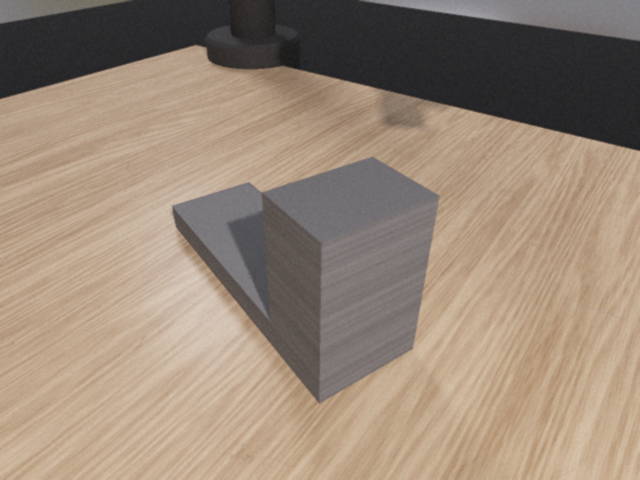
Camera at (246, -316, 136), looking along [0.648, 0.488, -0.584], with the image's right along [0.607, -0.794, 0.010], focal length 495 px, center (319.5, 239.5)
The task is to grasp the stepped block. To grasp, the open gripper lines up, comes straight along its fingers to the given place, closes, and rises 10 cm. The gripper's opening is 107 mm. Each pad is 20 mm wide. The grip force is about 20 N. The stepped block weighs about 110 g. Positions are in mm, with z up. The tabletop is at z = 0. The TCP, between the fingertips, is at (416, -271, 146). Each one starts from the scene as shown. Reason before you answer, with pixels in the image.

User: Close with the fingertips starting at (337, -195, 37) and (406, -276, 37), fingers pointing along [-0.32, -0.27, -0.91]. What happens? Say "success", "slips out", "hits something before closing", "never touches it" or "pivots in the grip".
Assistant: Open fingertips: (201, 225) and (496, 218)
Their height above the table: 37 mm
Way in: clear.
The fingers overlap it by 15 mm from their tips.
They meet a corner or a slope.
That's too steep for friction to hold.
Answer: slips out

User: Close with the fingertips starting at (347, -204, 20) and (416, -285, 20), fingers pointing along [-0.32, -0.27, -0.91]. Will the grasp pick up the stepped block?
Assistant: Open fingertips: (243, 258) and (518, 252)
Their height above the table: 20 mm
Way in: clear.
The fingers overlap it by 10 mm from their tips.
They only catch its edge, so the first finger pushes it aside.
Answer: No

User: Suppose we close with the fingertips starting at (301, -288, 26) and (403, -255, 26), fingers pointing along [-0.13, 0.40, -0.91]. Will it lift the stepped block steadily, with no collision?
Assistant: Open fingertips: (362, 473) and (433, 227)
Their height above the table: 26 mm
Way in: clear.
The fingers overlap it by 26 mm from their tips.
They meet a corner or a slope.
That's too steep for friction to hold.
Answer: No

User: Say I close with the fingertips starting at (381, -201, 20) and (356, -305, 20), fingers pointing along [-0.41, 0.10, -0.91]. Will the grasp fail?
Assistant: Open fingertips: (296, 217) and (516, 375)
Their height above the table: 20 mm
Way in: clear.
The fingers overlap it by 25 mm from their tips.
Width at the pads: 30 mm
Once gripped, the pads press on it head-on.
Weight: about 110 g
Center of mass: (307, 266)
The pads can hold that.
Answer: No

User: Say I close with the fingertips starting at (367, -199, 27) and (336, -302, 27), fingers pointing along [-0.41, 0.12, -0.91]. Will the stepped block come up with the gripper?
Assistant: Open fingertips: (268, 217) and (481, 399)
Their height above the table: 27 mm
Way in: clear.
The fingers overlap it by 42 mm from their tips.
Width at the pads: 31 mm
Once gripped, the pads press on it head-on.
Weight: about 110 g
Center of mass: (307, 266)
The pads can hold that.
Answer: Yes
